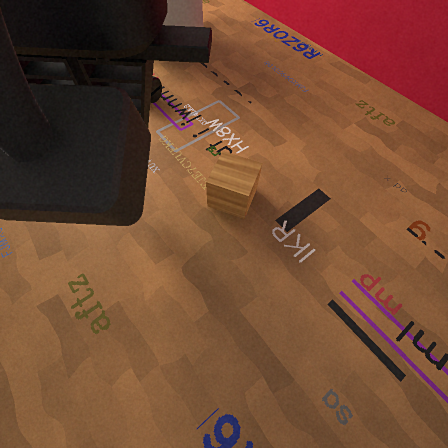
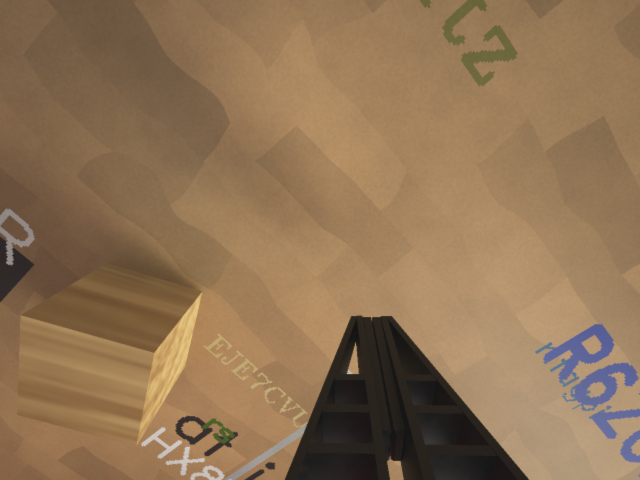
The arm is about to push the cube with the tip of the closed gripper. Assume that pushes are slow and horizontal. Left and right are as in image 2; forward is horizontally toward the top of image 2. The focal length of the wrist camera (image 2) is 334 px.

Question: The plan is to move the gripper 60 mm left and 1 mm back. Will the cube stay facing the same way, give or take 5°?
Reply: No
